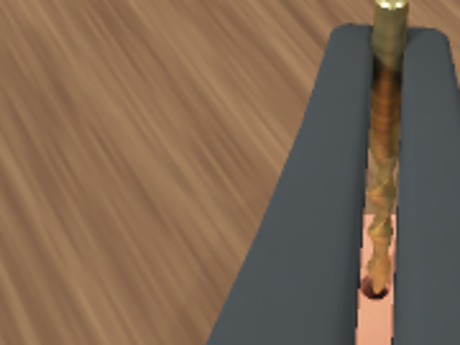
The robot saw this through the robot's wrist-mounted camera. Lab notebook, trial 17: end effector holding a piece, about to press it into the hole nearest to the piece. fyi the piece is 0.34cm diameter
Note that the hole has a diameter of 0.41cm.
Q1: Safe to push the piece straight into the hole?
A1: Yes. It's lined up and straight, so guide it straight in.
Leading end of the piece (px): (376, 281)
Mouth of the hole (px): (375, 285)
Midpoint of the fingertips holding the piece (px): (389, 43)
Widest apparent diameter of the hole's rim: 30 px
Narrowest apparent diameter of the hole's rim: 27 px
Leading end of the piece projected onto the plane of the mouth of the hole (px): (376, 287)
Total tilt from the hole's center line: 0.0°
